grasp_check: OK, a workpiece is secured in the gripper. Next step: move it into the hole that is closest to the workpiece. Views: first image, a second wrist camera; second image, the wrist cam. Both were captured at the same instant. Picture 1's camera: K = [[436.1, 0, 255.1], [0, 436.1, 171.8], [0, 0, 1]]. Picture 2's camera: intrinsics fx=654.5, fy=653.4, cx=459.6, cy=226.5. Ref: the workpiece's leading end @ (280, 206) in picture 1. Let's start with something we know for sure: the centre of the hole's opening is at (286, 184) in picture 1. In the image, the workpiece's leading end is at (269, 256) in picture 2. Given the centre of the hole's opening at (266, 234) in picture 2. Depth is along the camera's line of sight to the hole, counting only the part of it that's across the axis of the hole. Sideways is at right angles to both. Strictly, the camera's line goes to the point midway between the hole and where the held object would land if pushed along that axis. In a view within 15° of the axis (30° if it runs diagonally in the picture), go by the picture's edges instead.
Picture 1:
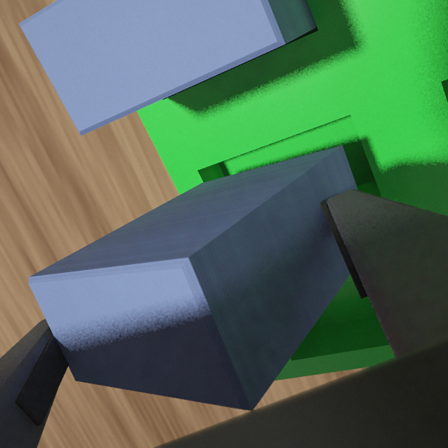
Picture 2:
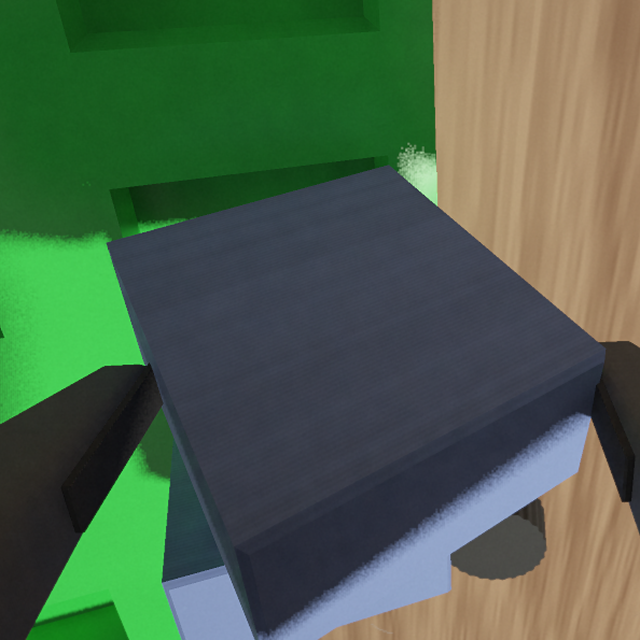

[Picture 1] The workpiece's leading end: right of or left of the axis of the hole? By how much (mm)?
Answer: Right, 1.2 mm
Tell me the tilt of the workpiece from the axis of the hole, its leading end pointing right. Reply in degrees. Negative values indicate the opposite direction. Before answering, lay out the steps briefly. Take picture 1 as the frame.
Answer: Leading end at (280, 206)
50 mm back along its center line: (135, 321)
If it were straight, that would be at (219, 347)
The difference has a component of 89.9 px left
At about 6.19 px/mm, that's 89.9 / 6.19 = 14.5 mm
Its back end leans asin(14.5 / 50) = 17° that way, so its leading end points right
Answer: +17
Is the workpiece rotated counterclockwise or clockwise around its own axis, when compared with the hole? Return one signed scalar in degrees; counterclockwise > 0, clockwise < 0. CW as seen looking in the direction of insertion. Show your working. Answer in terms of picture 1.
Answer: Across its leading end, its midline runs from (266, 168) to (294, 244)
Matched to the hole, that would run from (266, 168) to (294, 244)
So it's rolled about 0°
Answer: 0
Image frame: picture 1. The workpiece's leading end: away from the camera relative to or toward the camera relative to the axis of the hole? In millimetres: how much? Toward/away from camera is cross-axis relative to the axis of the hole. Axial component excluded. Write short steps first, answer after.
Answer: Picture 1: leading end at (280, 206), hole at (286, 184)
Picture 2: leading end at (269, 256), hole at (266, 234)
Let g be the gap along the axis, d the offset away from picture 1's camera, and s the offset to the right in picture 1
s ≈ 1.2 mm
In picture 1 it looks 5.9 mm out along the axis: 0.43 g + 0.9 d - 0.01 s = 5.9
In picture 2 it looks 3.7 mm out along the axis: 0.46 g - 0.65 d - 0.61 s = 3.7
Solving: g = 11.3 mm, d = 1.2 mm
Answer: Away, 1.2 mm
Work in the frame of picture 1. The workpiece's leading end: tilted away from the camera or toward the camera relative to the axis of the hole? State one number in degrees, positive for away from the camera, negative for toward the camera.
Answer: -7
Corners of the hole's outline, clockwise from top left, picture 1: (197, 170), (350, 114), (382, 199), (232, 241)
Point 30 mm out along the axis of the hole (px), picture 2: (279, 328)
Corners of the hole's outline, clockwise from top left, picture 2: (109, 189), (388, 155), (395, 270), (144, 313)
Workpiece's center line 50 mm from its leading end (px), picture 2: (431, 478)
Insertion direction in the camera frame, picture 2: [-0.31, -0.44, 0.84]
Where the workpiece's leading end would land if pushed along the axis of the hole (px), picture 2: (265, 226)
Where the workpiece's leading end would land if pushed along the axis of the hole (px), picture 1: (288, 189)
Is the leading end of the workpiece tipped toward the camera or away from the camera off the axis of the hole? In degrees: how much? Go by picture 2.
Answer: Toward, 7 deg
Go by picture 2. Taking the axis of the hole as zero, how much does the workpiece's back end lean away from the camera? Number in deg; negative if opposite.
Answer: +7
